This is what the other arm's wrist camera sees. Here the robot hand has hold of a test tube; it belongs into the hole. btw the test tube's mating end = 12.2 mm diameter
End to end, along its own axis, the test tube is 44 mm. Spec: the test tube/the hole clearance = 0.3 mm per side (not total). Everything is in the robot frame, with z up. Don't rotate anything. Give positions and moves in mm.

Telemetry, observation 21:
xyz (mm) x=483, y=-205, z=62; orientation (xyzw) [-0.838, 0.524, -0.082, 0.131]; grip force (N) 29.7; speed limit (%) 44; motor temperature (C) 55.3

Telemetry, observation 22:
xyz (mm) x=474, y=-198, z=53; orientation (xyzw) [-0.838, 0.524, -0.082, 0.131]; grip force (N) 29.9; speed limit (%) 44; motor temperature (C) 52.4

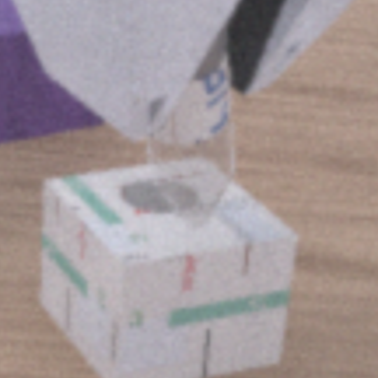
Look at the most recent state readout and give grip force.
29.9 N
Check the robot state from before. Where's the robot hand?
x=474, y=-198, z=53
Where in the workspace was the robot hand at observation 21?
x=483, y=-205, z=62
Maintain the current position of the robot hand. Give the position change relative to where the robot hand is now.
x=0, y=0, z=0
